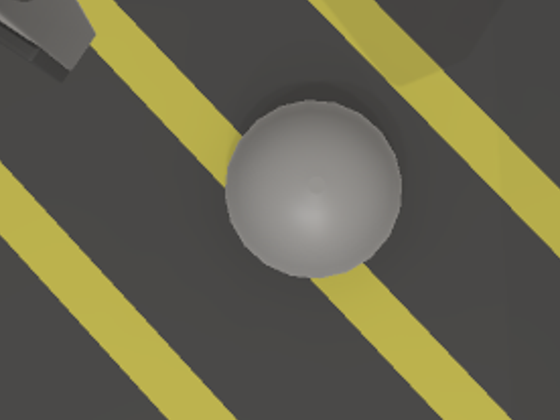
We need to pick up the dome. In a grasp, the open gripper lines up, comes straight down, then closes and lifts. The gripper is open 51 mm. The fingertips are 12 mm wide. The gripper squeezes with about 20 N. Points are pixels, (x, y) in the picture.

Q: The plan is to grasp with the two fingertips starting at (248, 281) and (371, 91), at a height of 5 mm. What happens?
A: It's held firmly, and lifts cleanly.
